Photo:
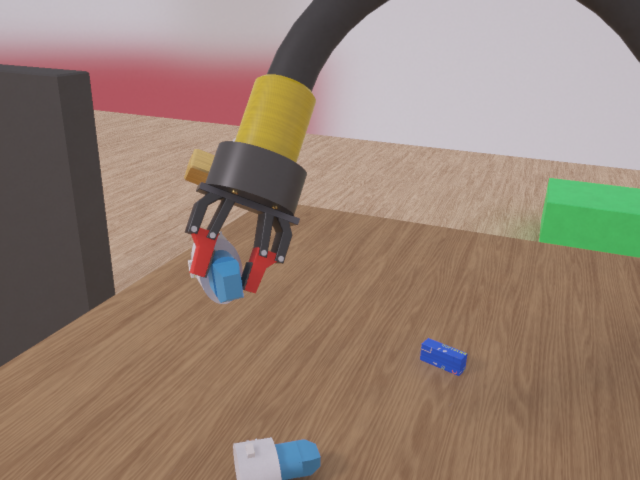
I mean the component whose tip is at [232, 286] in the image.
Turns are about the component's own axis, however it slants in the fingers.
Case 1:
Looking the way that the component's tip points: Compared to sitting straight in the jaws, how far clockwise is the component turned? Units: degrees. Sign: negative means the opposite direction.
29
